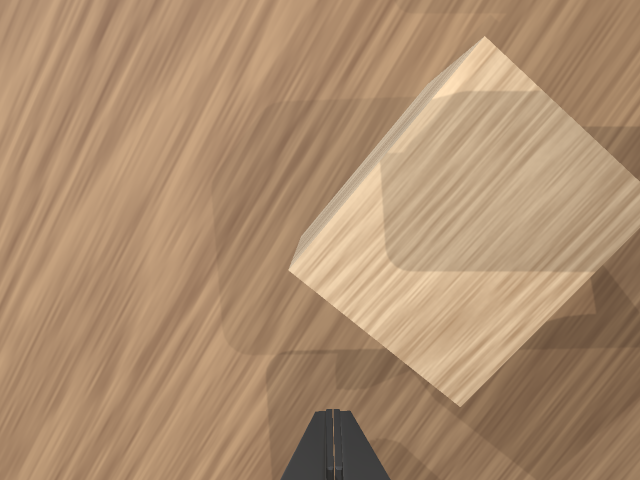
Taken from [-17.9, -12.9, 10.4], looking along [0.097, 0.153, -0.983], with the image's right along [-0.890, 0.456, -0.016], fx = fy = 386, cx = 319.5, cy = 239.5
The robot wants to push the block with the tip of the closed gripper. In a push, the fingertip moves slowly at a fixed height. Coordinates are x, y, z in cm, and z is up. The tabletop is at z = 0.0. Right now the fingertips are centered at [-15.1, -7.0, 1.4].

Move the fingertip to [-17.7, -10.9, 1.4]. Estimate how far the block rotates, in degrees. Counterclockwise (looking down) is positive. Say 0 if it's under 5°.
-16
